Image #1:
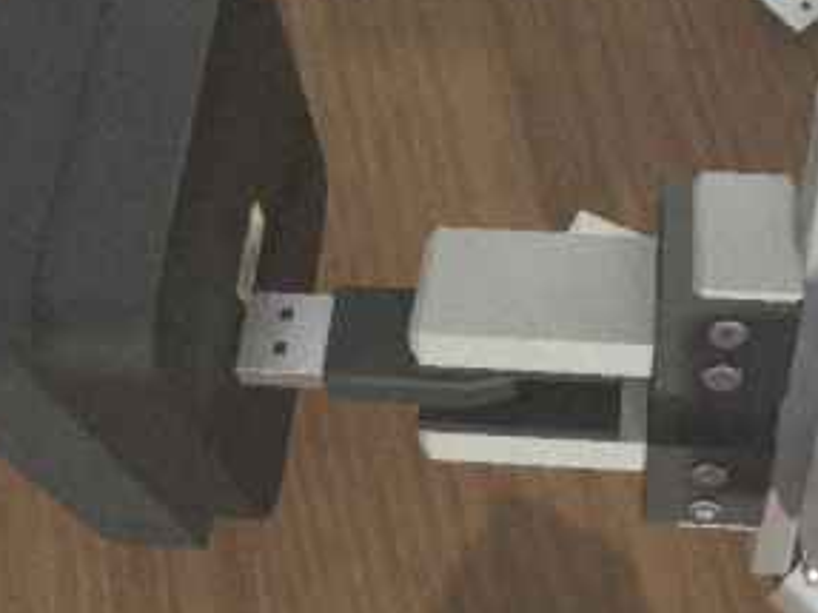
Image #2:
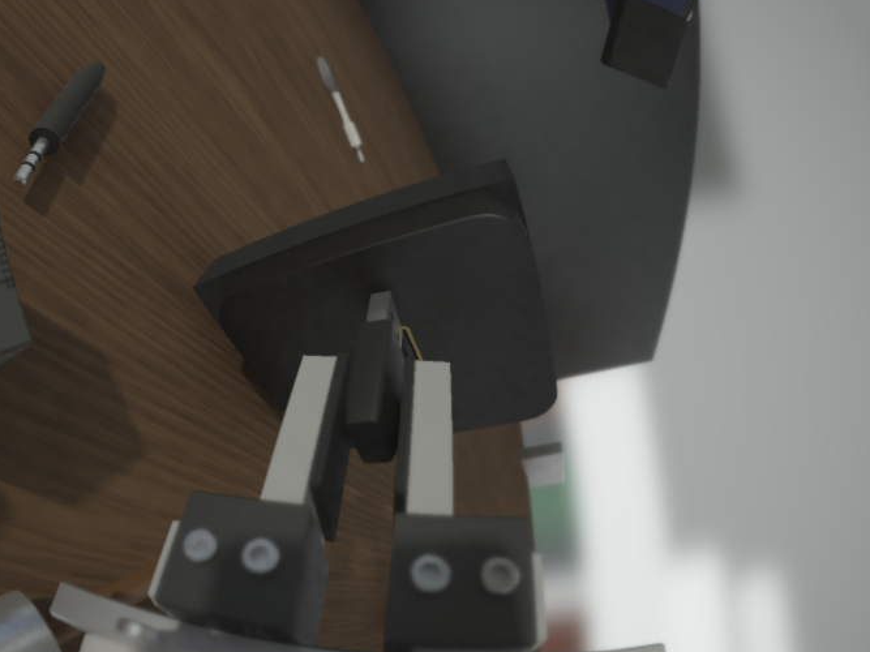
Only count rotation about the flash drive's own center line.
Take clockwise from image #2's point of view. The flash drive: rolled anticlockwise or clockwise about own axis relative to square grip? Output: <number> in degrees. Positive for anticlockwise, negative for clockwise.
14.2
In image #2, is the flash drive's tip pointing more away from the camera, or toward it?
away
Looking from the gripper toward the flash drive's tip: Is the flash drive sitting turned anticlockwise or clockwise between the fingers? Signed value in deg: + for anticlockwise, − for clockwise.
14.2
